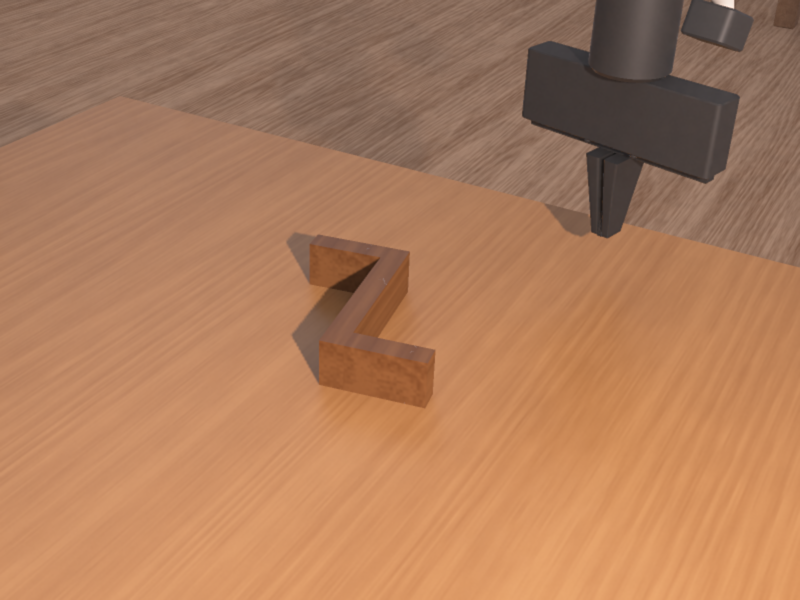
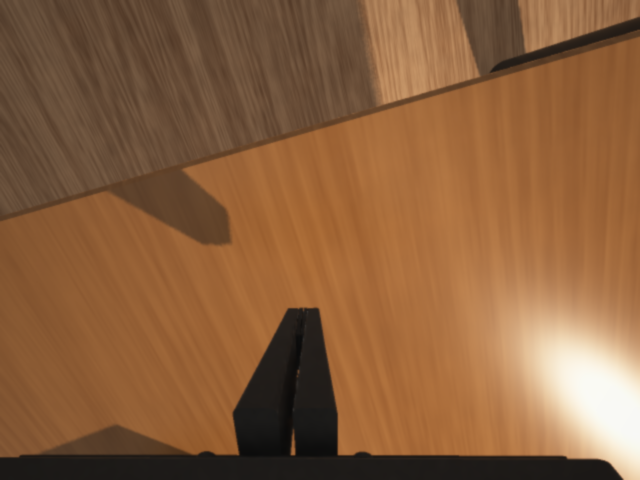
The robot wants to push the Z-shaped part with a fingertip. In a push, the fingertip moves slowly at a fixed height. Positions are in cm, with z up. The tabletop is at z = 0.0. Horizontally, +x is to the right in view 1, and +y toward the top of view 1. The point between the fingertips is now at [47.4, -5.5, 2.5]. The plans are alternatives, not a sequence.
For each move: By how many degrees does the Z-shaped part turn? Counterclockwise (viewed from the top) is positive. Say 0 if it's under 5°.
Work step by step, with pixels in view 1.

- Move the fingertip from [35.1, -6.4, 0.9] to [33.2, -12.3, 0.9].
Center of mass: [367, 314]
Path: [416, 254] to [385, 298]
Looking along the push, its line passes 0.1 cm left of the center of mass.
That leaves almost no lever to turn it.
Answer: 0

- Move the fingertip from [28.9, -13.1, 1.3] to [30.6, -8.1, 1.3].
Center of mass: [367, 314]
Path: [315, 296] to [346, 257]
Looking along the push, its line passes 3.6 cm left of the center of mass.
Pushing on the left turns it clockwise.
Answer: -12

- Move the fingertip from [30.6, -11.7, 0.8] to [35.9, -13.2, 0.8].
Center of mass: [367, 314]
Path: [344, 293] to [431, 309]
Looking along the push, its line passes 2.9 cm left of the center of mass.
Pushing on the left turns it clockwise.
Answer: -33
